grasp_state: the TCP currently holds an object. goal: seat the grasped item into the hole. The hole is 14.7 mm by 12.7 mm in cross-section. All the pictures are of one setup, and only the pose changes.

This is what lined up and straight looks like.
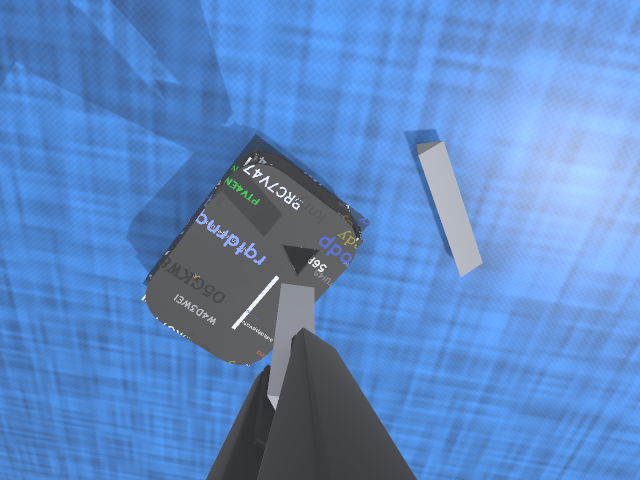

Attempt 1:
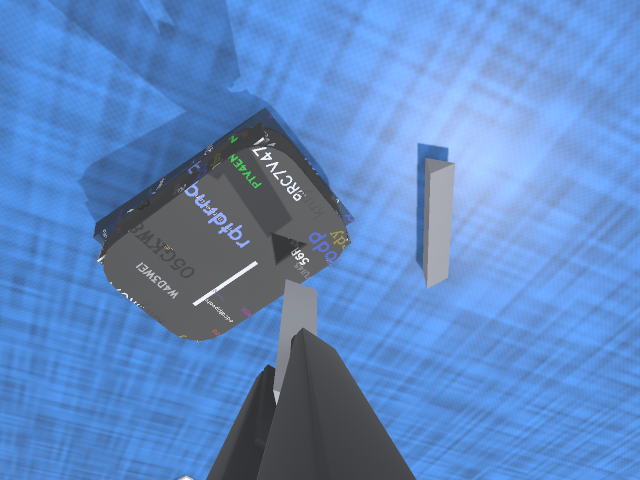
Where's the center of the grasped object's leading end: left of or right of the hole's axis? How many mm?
Right, 2.4 mm
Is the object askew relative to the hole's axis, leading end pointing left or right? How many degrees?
Right, 6 degrees
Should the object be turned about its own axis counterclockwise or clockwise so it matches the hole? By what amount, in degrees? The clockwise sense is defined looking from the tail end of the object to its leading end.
Clockwise, 2 degrees
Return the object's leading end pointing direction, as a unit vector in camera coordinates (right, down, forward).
[0.00, -0.41, 0.91]

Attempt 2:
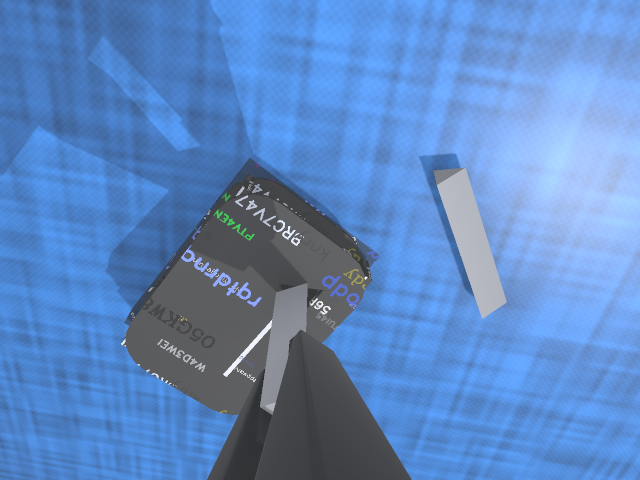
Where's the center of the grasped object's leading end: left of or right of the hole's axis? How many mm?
Left, 1.7 mm
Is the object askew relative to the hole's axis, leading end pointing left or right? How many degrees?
0 degrees
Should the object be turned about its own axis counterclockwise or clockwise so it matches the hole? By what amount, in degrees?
Clockwise, 27 degrees
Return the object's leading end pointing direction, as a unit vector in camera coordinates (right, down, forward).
[0.00, -0.41, 0.91]

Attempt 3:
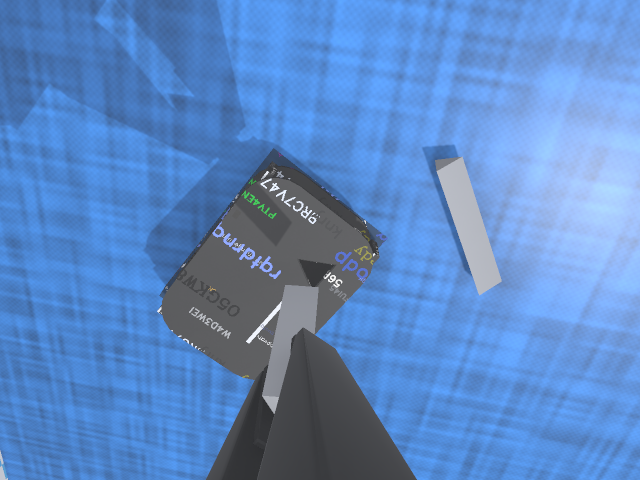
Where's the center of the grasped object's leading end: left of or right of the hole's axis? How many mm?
Left, 4.1 mm
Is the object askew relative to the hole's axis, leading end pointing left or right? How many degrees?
0 degrees
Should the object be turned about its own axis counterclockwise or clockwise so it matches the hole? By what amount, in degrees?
Clockwise, 5 degrees
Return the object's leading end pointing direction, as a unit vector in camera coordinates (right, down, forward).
[0.04, -0.41, 0.91]

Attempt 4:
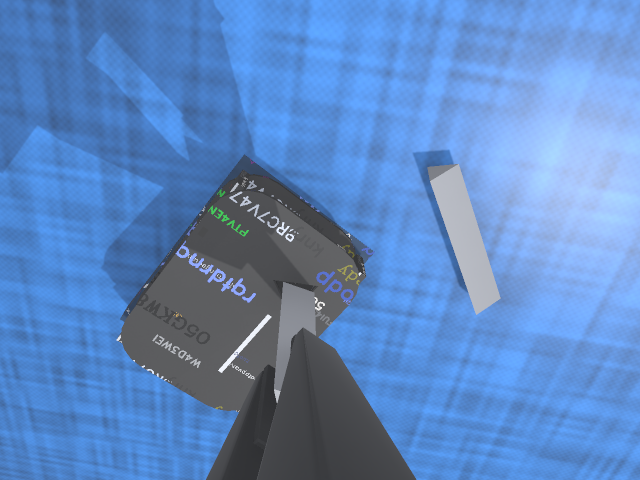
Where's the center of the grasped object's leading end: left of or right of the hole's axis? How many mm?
Right, 0.5 mm
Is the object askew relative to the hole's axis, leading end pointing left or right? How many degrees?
Left, 1 degree
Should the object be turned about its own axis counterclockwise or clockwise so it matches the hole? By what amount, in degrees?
Counterclockwise, 13 degrees
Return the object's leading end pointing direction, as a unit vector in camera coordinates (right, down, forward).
[-0.02, -0.39, 0.92]
